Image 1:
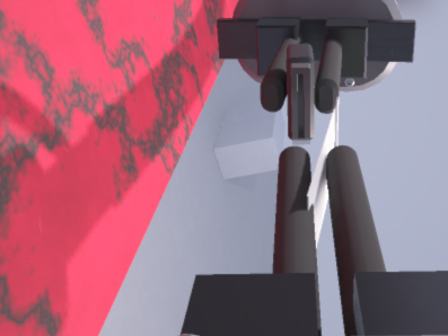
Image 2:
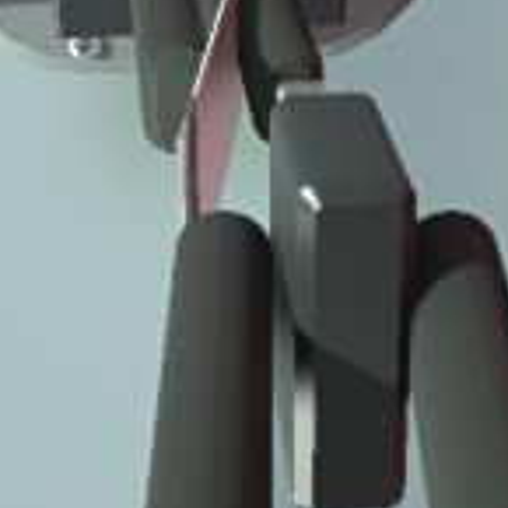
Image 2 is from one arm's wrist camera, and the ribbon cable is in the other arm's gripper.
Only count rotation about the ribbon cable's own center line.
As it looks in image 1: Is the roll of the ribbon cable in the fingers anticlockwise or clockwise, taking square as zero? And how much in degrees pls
0.0°
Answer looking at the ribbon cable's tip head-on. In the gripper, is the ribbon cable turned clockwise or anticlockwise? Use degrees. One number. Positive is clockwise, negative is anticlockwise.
0.0
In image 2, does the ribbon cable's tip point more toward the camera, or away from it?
Toward
